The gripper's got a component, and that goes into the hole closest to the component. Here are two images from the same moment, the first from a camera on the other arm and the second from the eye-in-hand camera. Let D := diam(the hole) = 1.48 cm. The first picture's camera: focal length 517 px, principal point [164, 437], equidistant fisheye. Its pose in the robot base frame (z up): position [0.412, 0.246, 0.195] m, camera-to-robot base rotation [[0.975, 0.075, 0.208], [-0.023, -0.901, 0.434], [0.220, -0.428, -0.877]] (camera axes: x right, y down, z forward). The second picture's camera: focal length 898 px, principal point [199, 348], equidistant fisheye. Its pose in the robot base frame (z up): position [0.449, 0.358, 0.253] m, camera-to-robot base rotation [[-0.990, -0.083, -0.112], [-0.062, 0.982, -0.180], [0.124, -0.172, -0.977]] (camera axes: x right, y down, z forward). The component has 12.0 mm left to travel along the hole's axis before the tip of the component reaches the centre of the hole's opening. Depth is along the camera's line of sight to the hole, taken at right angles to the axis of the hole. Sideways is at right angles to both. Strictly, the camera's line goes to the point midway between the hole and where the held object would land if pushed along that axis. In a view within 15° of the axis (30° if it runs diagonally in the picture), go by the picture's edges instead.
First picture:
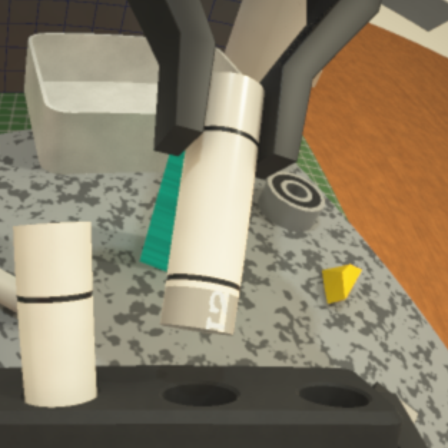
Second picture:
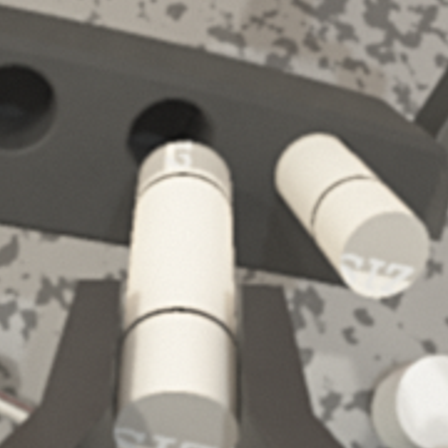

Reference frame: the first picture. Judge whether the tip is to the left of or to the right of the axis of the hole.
left
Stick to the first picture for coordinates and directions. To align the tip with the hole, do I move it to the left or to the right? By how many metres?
0.0009 m right
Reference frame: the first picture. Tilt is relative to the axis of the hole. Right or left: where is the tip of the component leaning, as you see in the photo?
left
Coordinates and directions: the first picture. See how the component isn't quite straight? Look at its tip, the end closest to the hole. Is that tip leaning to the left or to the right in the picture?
Left
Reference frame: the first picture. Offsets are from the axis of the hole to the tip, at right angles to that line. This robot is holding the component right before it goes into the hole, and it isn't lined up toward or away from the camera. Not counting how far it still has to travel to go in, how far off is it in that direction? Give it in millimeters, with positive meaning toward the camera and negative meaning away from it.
-2.6 mm
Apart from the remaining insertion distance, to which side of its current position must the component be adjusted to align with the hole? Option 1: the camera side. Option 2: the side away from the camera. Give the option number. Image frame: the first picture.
1
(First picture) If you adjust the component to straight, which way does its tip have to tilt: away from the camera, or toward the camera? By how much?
Away from the camera, 14.8 degrees
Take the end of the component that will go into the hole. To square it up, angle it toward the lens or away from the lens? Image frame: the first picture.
Away from the lens
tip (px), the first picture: [196, 329]
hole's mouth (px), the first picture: [199, 392]
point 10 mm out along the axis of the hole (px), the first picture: [200, 342]
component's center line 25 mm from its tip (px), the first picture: [213, 207]
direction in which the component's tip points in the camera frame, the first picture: [-0.14, 0.98, 0.16]
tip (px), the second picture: [184, 181]
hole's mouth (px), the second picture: [171, 141]
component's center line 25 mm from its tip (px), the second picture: [181, 280]
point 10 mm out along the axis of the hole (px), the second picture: [182, 161]
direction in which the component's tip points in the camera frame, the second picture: [0.01, -0.69, 0.72]
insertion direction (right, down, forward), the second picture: [-0.20, -0.52, 0.83]
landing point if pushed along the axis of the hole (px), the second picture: [171, 156]
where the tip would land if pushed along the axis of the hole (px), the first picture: [195, 388]
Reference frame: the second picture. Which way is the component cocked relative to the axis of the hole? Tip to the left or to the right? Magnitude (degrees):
15.6° right
